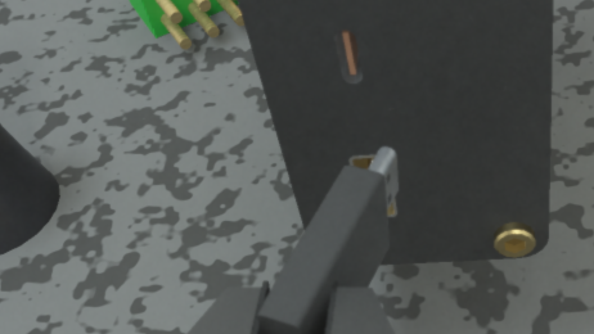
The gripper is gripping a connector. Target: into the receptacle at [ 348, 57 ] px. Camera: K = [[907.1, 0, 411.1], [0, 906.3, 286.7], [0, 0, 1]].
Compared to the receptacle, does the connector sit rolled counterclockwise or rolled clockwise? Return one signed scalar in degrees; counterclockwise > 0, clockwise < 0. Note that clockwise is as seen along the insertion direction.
-5

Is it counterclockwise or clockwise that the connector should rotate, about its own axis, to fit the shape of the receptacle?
counterclockwise

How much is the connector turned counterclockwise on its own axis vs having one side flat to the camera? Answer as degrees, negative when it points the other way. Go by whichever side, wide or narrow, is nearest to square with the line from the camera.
23

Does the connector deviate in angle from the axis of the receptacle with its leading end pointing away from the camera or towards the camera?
towards

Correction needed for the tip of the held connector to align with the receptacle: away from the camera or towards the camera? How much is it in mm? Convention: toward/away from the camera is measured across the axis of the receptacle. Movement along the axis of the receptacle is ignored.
9.0 mm towards

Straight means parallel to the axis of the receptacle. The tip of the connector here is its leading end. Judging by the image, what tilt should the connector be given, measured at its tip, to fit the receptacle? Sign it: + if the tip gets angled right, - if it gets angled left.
-19°
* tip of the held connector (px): [389, 169]
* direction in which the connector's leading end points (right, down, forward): [0.36, -0.74, 0.57]
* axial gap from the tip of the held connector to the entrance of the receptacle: 10.8 mm
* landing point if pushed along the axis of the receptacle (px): [392, 114]
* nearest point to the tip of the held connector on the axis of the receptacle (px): [343, 112]
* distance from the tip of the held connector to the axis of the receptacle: 11.1 mm
